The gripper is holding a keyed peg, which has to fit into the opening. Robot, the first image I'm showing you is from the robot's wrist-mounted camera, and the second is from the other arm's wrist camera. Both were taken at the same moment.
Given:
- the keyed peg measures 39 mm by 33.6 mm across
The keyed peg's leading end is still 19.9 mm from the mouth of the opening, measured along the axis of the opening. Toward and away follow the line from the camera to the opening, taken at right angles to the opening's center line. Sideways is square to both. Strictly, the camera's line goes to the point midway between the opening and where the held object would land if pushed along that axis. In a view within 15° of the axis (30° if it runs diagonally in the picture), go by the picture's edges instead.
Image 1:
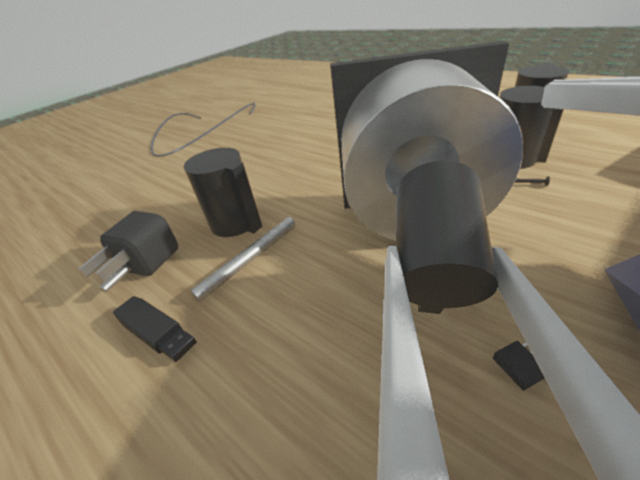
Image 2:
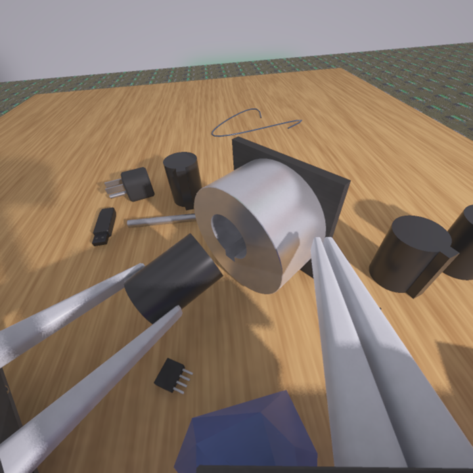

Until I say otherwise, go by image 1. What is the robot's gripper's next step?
Swing the keyed peg's tail end 14° right and 10° closer to the camera, pivoting on its leading end. Turn it 7° counterclockwise, as seen from its tail end. Move the keyed peg 2.4 mm left. Then slide it straight in.
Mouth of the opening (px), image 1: [422, 171]
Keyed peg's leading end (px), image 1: [437, 191]
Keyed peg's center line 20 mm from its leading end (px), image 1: [440, 228]
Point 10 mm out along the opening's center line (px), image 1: [426, 181]
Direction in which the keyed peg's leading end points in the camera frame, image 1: [0.13, -0.83, 0.55]
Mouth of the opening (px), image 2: [228, 237]
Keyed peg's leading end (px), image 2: [206, 254]
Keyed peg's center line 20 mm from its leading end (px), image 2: [180, 275]
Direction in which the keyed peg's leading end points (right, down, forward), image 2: [0.78, -0.60, 0.18]
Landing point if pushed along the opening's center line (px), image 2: [230, 237]
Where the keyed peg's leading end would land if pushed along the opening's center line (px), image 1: [426, 168]

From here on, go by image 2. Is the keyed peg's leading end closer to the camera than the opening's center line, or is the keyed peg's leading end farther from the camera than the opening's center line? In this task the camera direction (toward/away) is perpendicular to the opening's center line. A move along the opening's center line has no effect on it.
Closer
